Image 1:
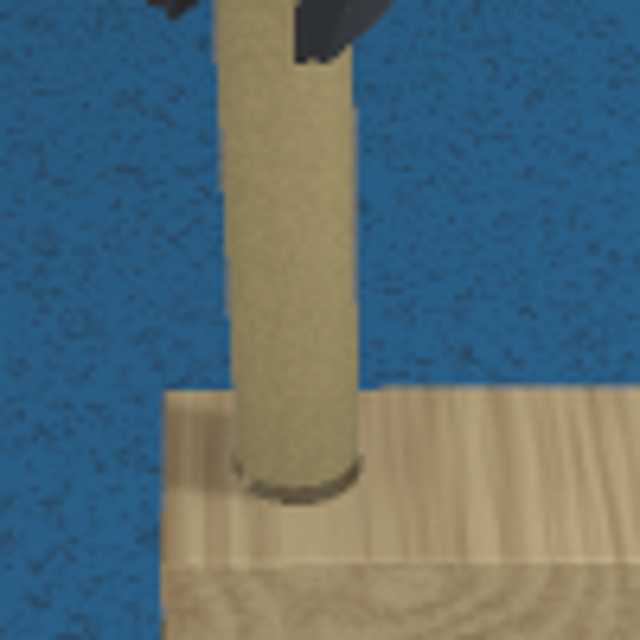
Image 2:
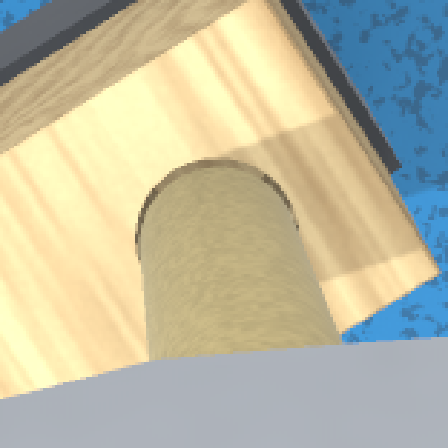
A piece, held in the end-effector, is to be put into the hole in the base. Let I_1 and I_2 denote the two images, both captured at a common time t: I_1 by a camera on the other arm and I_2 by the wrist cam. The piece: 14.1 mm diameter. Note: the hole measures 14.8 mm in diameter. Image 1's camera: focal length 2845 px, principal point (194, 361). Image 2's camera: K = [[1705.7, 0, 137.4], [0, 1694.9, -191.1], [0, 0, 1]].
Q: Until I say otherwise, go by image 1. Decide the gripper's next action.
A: It's lined up and straight, so slide it straight in.

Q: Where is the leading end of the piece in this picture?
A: (297, 448)

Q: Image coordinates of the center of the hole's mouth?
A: (297, 463)

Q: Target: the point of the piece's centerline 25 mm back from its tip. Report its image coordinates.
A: (291, 269)

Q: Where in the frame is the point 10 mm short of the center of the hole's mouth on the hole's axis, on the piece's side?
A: (297, 394)

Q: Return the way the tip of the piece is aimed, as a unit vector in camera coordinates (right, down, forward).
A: [0.05, 0.79, 0.61]

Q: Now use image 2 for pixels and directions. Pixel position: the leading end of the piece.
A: (218, 244)

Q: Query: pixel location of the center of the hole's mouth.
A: (217, 238)

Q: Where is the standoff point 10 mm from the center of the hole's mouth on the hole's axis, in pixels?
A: (221, 273)

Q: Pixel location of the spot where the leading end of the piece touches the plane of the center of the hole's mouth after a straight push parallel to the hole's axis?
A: (217, 236)

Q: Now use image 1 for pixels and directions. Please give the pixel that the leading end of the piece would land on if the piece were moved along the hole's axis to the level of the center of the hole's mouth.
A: (297, 463)

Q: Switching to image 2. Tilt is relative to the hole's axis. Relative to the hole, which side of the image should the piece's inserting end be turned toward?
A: Right
